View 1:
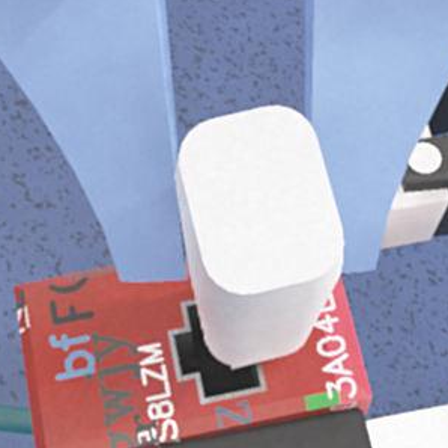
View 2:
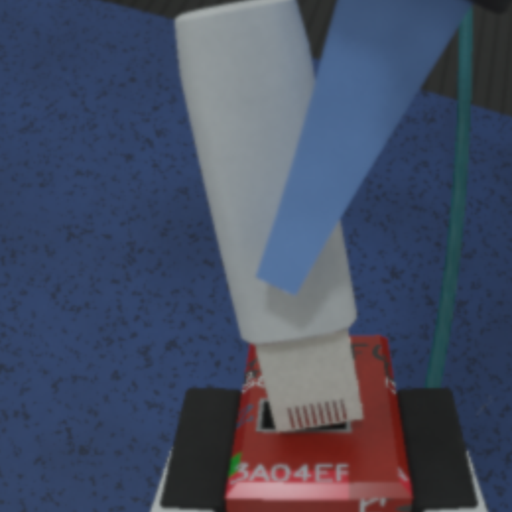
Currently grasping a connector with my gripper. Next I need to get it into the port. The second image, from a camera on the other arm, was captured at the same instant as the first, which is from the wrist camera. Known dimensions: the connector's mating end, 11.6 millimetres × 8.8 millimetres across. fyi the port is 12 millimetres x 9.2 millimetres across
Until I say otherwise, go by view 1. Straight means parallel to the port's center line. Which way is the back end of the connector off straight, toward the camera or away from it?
Toward the camera, by 9.8°.

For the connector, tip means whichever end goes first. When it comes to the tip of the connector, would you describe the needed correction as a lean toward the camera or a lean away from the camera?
Toward

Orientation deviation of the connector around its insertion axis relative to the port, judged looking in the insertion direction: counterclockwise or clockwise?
counterclockwise

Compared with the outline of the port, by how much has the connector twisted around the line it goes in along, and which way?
Anticlockwise, 2.2°.

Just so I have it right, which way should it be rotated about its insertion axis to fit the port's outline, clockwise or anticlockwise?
Clockwise

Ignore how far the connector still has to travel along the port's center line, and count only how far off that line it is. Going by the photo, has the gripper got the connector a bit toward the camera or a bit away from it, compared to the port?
A bit away from the camera, 3 mm.

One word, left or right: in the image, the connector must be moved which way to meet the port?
left

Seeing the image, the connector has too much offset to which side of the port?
The right
